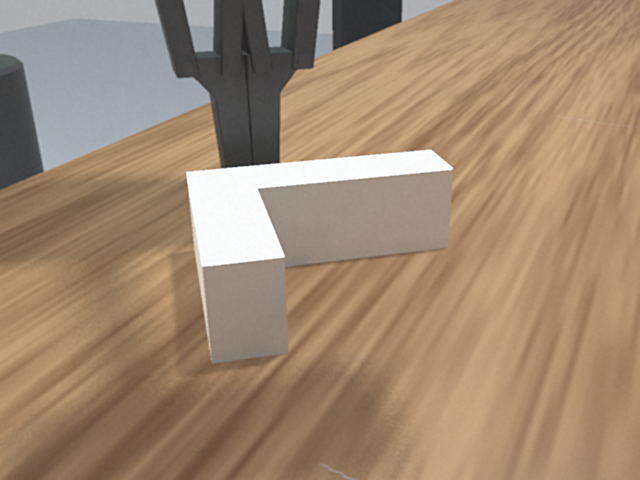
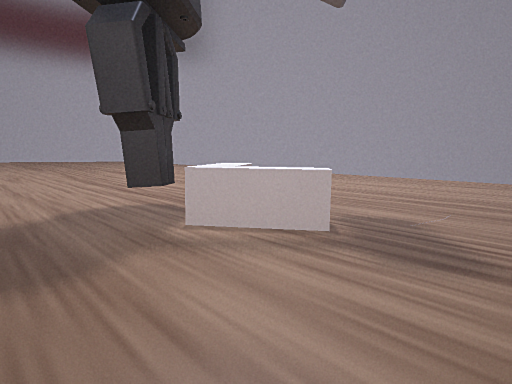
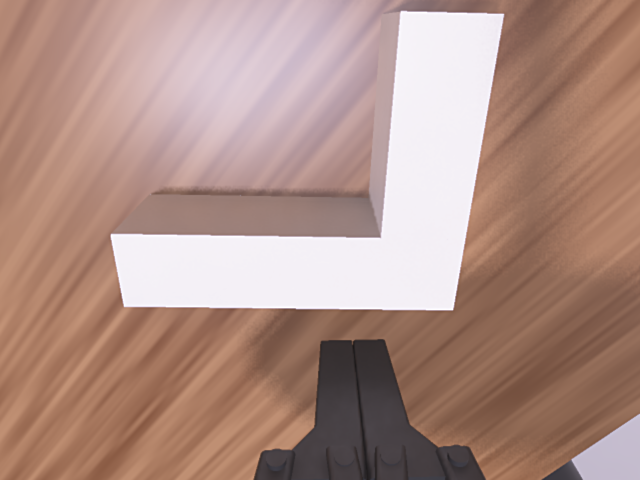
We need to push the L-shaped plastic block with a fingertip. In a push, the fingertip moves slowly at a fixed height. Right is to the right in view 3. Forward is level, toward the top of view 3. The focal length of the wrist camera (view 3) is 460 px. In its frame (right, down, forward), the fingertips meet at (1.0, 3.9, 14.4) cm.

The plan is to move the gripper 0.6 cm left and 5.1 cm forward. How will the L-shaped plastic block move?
It slides along with almost no turn.
